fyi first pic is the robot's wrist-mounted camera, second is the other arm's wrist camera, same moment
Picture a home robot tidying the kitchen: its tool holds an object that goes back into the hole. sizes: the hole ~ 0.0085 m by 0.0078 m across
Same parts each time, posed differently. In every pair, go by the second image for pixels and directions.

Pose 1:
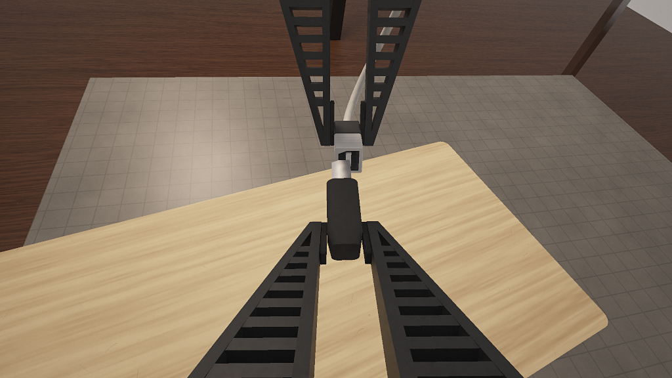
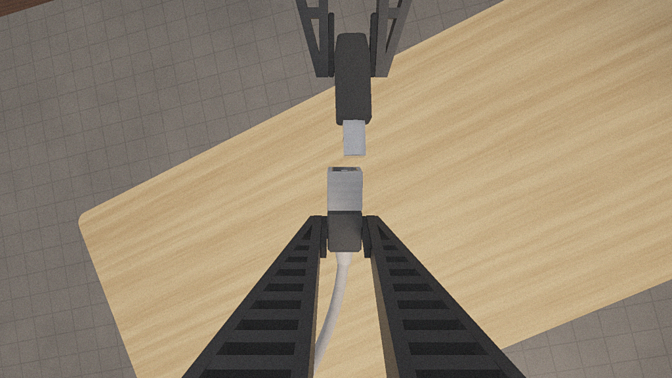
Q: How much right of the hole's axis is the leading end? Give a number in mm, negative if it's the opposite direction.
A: 3
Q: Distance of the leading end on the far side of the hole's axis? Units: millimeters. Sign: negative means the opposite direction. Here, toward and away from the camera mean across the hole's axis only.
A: 1
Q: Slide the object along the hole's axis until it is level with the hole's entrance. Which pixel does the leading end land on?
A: (354,168)

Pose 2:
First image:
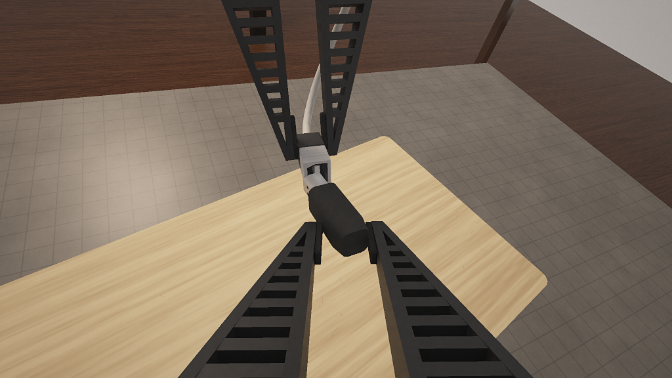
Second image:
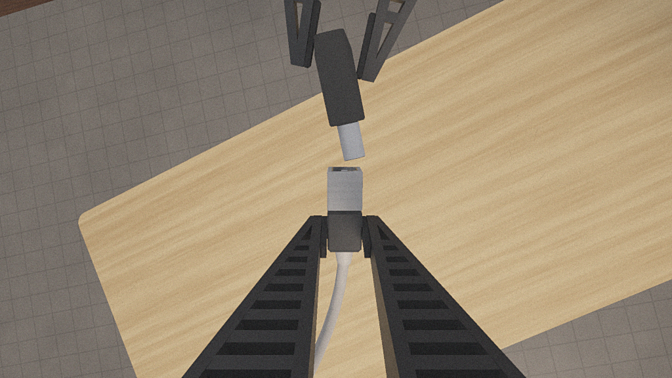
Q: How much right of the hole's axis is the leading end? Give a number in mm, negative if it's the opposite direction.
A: 3
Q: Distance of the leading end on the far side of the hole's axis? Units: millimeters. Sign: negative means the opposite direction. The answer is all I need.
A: 2
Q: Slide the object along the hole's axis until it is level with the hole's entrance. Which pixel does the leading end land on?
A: (354,168)

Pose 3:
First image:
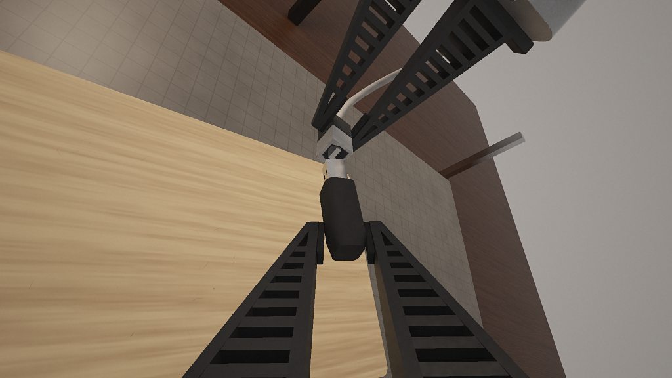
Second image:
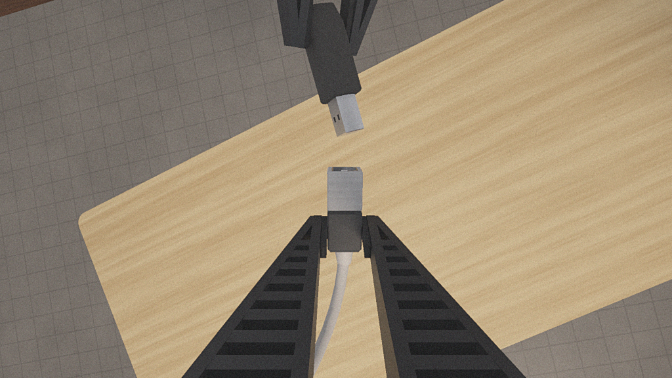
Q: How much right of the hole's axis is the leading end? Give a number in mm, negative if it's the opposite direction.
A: 2
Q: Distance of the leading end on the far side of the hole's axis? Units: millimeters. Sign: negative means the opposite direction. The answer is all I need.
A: -1
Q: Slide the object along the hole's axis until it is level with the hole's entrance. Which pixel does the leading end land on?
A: (350,169)

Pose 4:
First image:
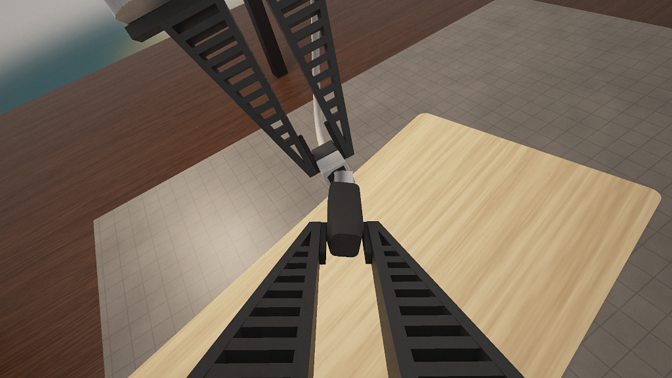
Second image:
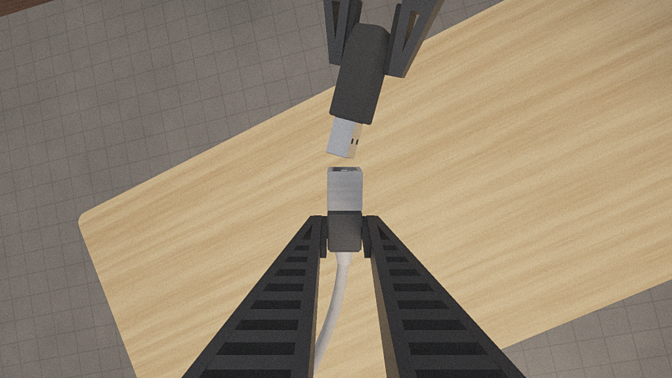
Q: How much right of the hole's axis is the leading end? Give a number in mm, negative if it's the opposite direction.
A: -1
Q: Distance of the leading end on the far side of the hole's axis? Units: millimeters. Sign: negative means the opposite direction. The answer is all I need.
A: -2
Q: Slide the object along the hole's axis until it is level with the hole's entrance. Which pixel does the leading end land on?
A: (340,169)

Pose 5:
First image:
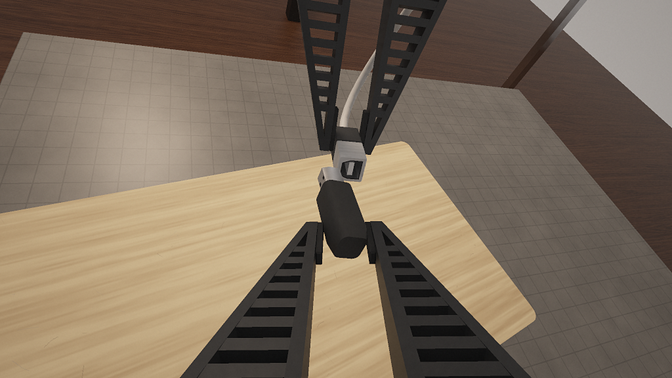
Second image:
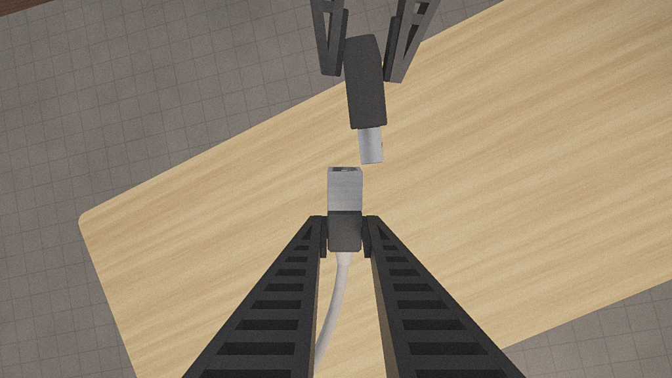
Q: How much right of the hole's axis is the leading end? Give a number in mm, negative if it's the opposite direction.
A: 10
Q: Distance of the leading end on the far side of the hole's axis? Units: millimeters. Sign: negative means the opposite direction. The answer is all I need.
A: 2
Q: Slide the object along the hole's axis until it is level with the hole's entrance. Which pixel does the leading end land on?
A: (372,168)
